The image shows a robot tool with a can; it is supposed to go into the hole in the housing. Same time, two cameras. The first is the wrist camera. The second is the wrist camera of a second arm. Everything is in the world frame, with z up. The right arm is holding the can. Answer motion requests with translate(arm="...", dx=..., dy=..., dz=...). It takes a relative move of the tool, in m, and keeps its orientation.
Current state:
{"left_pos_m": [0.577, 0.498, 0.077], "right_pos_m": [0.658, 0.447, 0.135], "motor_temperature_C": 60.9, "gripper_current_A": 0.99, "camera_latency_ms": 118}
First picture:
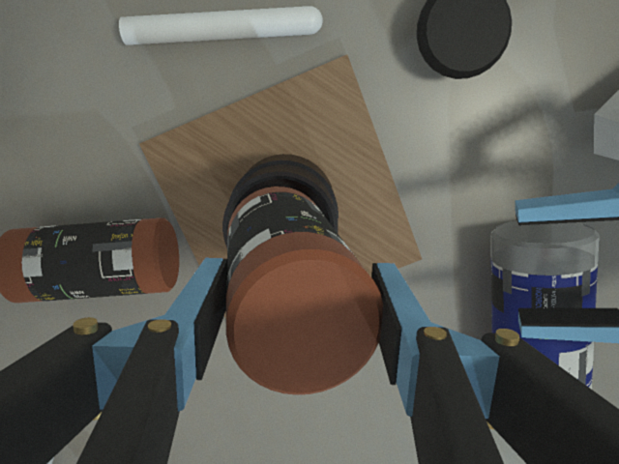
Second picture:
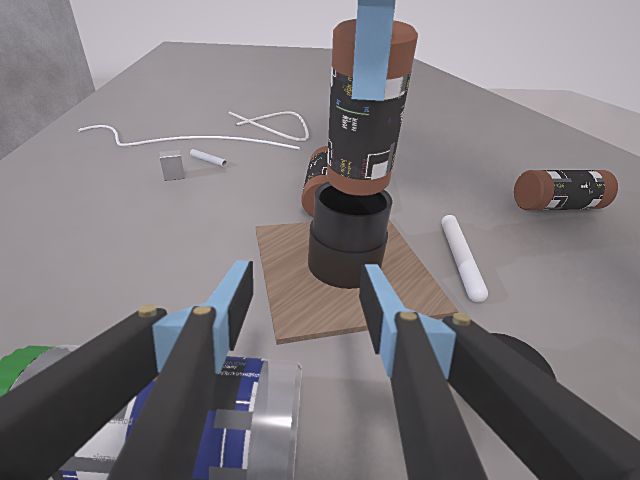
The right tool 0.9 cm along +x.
translate(arm="right", dx=0.009, dy=0.000, dz=0.000)
